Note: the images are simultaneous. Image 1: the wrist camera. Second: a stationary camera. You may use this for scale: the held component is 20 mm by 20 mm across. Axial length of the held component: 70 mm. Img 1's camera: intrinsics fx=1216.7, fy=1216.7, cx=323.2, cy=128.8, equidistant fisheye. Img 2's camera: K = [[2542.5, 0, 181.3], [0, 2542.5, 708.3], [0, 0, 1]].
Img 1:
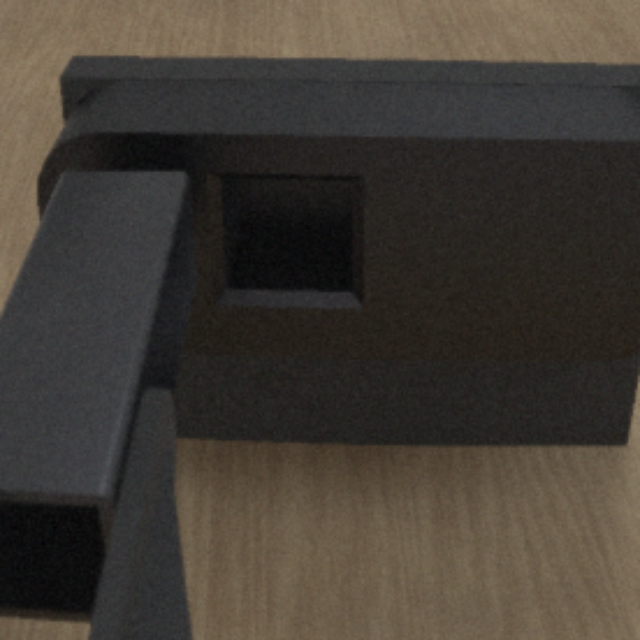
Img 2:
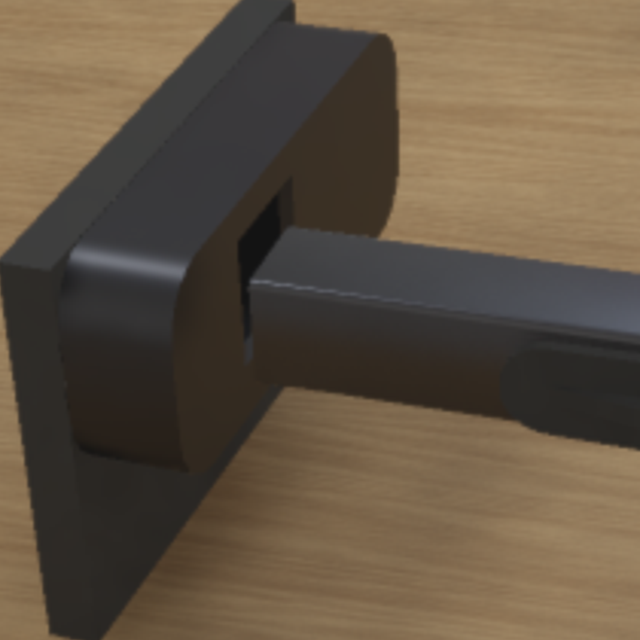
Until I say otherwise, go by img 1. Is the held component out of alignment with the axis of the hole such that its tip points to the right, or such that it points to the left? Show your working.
Tip at (129, 229)
50 mm back along its center line: (65, 439)
If it were straight, that would be at (51, 437)
The difference has a component of 14.3 px to the right
At about 8.35 px/mm, that's 14.3 / 8.35 = 1.7 mm
Its tail end leans asin(1.7 / 50) = 2° that way, so its tip points to the left
=> Left
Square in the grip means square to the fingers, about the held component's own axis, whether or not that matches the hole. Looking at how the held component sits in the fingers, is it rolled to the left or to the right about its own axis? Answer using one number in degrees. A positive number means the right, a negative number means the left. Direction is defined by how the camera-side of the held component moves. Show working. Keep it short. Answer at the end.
Across its tip, its midline runs from (65, 228) to (193, 229)
Square in the fingers, that would run from (65, 228) to (193, 229)
So it's rolled about 0°
=> 0
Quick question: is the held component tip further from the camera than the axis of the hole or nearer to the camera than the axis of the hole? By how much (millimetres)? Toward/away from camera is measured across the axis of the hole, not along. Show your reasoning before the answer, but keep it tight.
Img 1: tip at (129, 229), hole at (286, 242)
Img 2: tip at (273, 304), hole at (268, 269)
Let g be the gap along the axis, d the offset away from img 1's camera, and s the offset to the right in img 1
s ≈ -24.6 mm
In img 1 it looks 1.7 mm out along the axis: 0.52 g + 0.85 d + 0.1 s = 1.7
In img 2 it looks 1.6 mm out along the axis: 0.93 g + 0.1 d + 0.34 s = 1.6
Solving: g = 10.9 mm, d = -1.8 mm
=> 1.8 mm nearer
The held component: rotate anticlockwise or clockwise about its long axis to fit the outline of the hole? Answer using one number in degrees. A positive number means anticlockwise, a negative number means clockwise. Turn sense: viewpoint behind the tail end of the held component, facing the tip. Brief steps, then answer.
Across its tip, its midline runs from (65, 228) to (193, 229)
Matched to the hole, that would run from (65, 228) to (193, 229)
So it's rolled about 0°
=> 0
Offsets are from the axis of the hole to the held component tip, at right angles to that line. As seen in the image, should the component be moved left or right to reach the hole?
Right
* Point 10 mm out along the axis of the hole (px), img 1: (281, 275)
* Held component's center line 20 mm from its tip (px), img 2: (385, 320)
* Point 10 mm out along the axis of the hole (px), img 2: (320, 278)
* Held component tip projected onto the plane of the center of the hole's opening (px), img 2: (214, 294)
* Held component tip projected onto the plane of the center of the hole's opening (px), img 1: (142, 195)
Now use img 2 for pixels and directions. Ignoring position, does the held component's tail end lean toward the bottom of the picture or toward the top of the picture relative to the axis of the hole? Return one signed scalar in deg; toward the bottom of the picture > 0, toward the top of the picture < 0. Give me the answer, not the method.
-1
